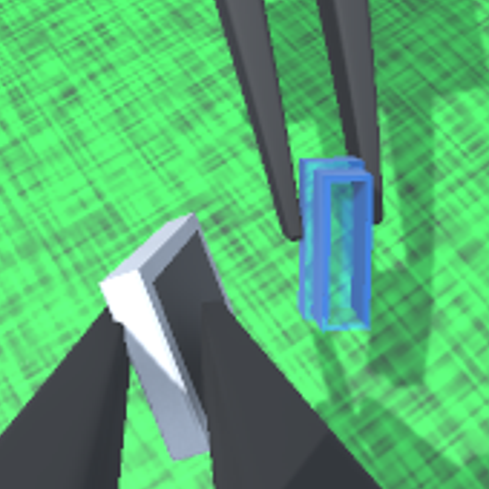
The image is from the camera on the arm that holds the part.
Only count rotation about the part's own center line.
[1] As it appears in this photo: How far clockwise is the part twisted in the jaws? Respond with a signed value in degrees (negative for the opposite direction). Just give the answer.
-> -20.8
